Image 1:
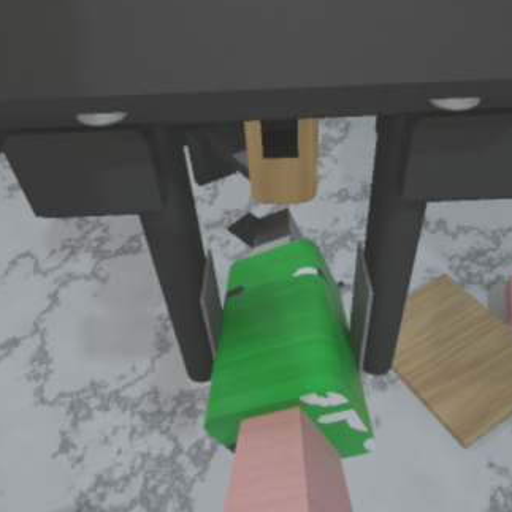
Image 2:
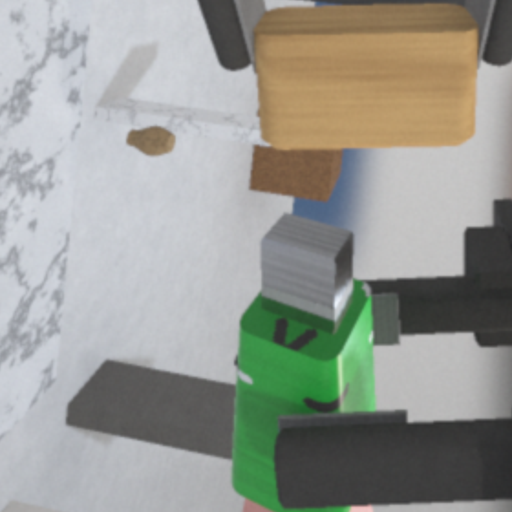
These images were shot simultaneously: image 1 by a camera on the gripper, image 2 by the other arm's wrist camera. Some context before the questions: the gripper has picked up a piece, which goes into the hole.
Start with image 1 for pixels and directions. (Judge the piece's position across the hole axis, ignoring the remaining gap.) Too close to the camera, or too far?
Too far.

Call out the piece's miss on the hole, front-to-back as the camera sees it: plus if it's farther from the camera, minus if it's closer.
+17.2 mm

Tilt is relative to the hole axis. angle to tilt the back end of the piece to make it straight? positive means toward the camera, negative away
+3°

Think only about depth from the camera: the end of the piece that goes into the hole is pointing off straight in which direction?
Toward the camera

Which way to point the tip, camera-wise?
Away from the camera.

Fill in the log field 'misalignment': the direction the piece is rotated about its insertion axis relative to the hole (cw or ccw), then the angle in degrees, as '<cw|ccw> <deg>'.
ccw 21

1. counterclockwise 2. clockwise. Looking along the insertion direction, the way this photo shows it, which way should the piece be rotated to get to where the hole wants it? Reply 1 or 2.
2

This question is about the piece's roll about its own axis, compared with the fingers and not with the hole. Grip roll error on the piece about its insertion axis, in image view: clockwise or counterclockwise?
counterclockwise

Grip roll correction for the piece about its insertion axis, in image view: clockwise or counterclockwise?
clockwise
